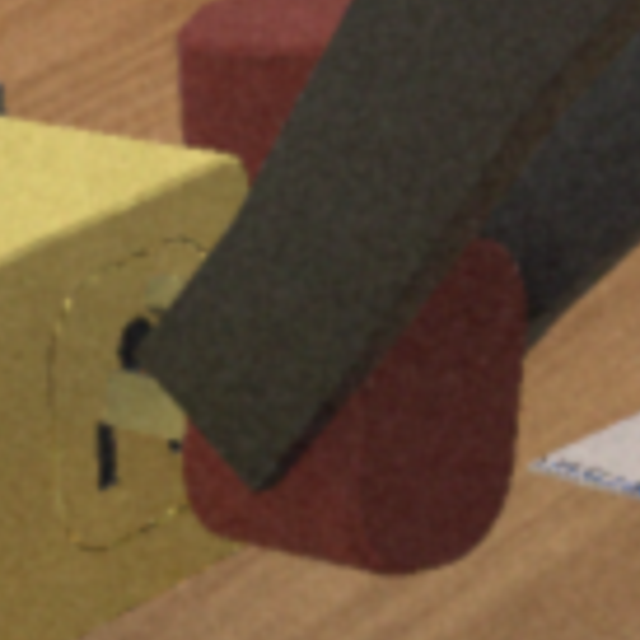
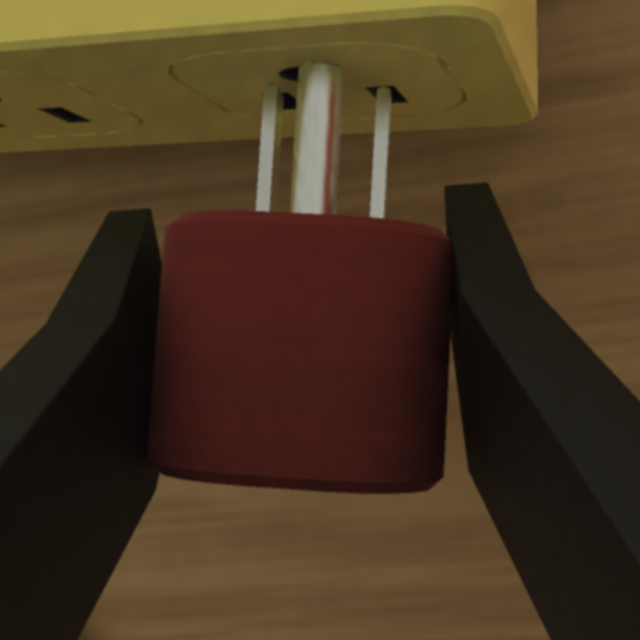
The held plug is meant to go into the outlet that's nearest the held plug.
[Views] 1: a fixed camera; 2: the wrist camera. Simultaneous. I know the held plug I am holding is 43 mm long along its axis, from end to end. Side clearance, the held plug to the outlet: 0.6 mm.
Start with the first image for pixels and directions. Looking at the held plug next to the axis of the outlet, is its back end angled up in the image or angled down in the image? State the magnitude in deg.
1 degree down
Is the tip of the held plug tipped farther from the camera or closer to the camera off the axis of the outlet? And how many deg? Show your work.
If it were straight, the held plug would be seen about 53° from end-on
It's seen about 50° from end-on
Its back end leans 53 - 50 = 3° closer to the camera, so its tip points farther from the camera
So: 3 degrees farther
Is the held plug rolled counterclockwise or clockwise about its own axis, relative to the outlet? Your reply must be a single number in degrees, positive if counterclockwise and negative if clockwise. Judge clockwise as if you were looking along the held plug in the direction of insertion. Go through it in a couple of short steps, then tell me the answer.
Across its tip, its midline runs from (145, 415) to (156, 273)
Matched to the outlet, that would run from (155, 412) to (146, 276)
So it's rolled about 12° clockwise
So: -12
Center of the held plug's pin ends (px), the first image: (150, 344)
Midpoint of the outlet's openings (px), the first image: (139, 393)
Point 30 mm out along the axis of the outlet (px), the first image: (353, 434)
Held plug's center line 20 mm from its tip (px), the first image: (286, 373)
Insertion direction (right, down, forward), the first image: [-0.89, -0.10, 0.45]
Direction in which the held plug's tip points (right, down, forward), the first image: [-0.86, -0.11, 0.50]
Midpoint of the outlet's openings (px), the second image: (323, 87)
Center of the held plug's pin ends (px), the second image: (326, 79)
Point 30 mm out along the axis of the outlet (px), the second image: (321, 349)
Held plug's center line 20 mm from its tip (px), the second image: (315, 260)
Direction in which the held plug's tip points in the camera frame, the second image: [0.06, -0.99, 0.11]
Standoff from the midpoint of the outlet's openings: 0.6 mm
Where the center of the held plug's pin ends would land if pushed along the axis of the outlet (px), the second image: (326, 74)
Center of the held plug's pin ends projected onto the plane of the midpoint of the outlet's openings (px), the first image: (146, 344)
